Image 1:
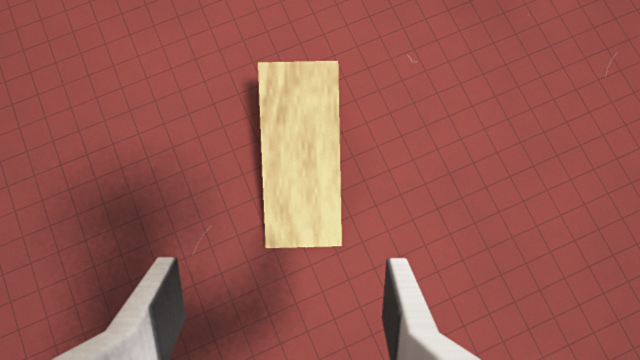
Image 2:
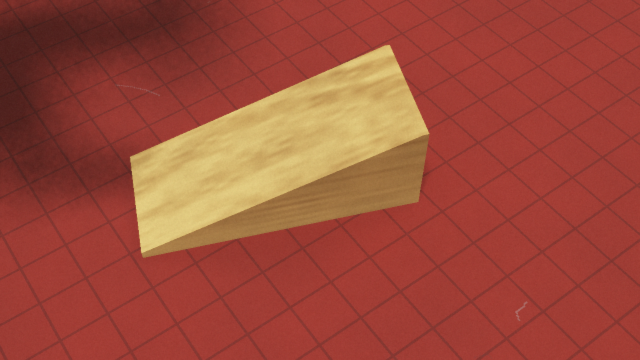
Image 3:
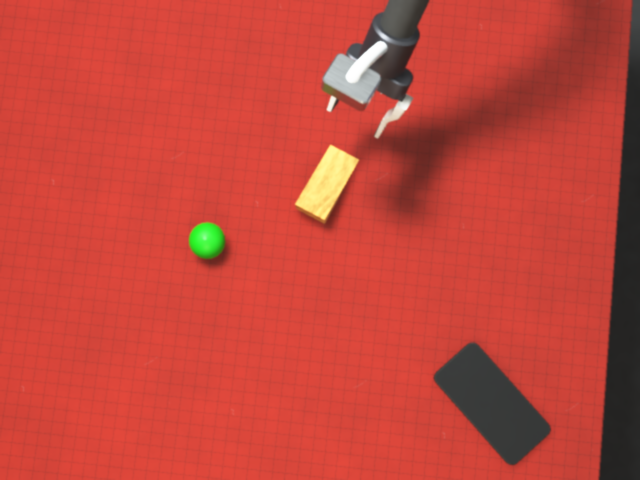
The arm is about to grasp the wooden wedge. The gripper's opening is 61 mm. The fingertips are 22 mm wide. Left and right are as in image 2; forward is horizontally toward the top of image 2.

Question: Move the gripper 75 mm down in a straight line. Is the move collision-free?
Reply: Yes
